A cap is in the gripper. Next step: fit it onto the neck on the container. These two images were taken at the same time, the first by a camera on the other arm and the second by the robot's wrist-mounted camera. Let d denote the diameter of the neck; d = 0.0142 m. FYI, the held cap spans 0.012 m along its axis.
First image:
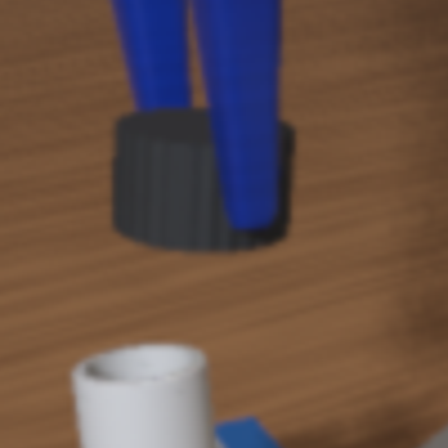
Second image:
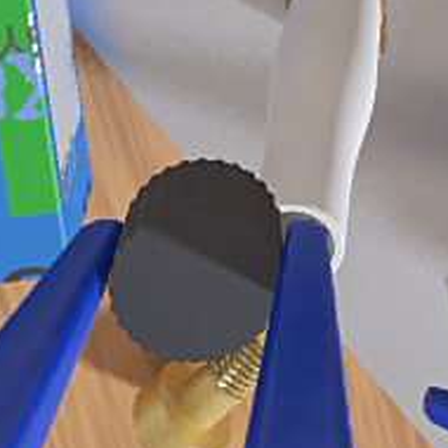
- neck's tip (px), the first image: (139, 363)
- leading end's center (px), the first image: (200, 227)
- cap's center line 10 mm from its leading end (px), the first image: (204, 139)
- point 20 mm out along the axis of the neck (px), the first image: (117, 175)
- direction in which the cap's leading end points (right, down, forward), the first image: [-0.04, 0.94, 0.33]
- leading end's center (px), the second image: (203, 230)
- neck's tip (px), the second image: (294, 246)
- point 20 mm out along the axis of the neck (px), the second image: (274, 357)
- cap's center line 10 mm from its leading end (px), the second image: (197, 278)
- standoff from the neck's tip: 11 mm
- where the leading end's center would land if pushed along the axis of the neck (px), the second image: (221, 176)
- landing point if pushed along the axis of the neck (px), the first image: (210, 324)
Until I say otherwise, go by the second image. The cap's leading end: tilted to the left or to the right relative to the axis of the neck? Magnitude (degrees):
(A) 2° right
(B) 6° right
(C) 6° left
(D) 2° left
C
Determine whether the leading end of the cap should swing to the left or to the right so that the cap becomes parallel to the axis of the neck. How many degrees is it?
right, 6°
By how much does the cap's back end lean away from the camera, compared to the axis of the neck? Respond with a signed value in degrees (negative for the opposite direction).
-8
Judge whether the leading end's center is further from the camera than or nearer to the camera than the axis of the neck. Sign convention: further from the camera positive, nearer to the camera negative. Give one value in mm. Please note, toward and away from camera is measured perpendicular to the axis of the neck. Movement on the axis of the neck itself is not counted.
-9
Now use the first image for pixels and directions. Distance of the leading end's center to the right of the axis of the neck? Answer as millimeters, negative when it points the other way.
8
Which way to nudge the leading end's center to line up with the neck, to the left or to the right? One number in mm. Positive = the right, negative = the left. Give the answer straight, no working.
-8
